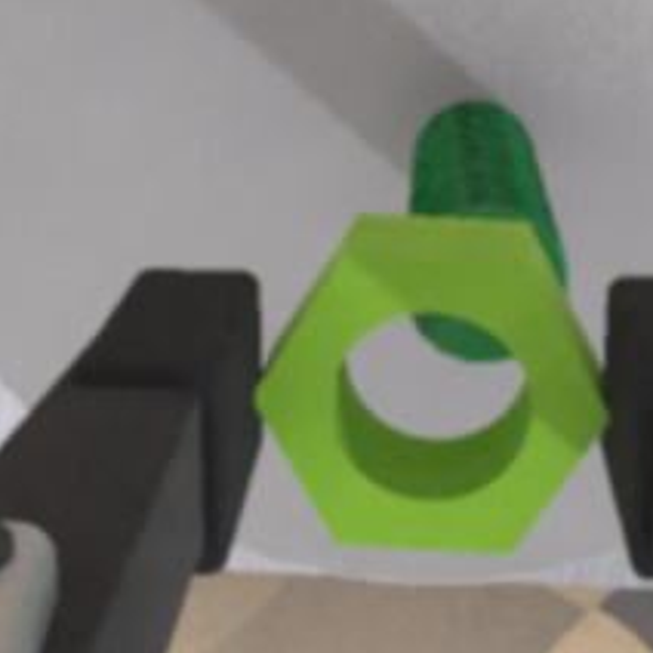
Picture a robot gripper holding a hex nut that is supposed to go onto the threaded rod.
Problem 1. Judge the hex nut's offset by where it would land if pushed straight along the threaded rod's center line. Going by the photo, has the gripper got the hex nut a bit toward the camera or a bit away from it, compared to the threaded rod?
A bit away from the camera, 3 mm.
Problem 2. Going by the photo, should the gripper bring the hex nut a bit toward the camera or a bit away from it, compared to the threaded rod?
A bit toward the camera, 3 mm.
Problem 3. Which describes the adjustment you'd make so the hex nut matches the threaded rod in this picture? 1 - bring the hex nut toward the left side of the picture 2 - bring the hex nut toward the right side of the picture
2
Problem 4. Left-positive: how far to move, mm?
-4 mm
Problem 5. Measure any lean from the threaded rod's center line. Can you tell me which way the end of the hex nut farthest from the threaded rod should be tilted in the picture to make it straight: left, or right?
Right
